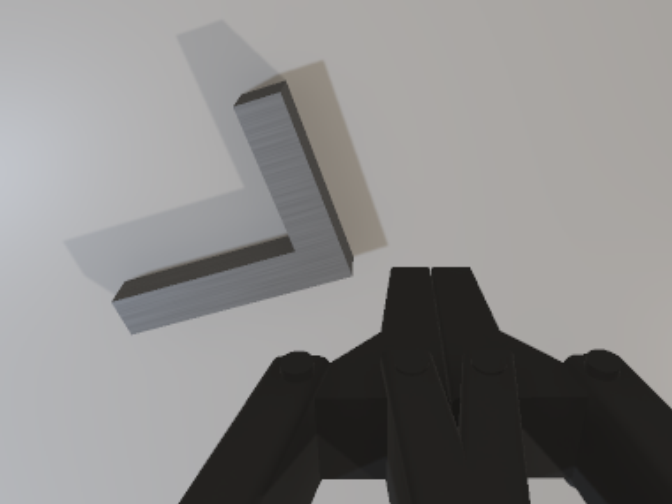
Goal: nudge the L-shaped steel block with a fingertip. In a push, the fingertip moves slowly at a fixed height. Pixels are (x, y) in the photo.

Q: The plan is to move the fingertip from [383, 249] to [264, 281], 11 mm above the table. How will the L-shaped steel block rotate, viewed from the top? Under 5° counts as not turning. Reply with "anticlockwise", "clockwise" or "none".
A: clockwise
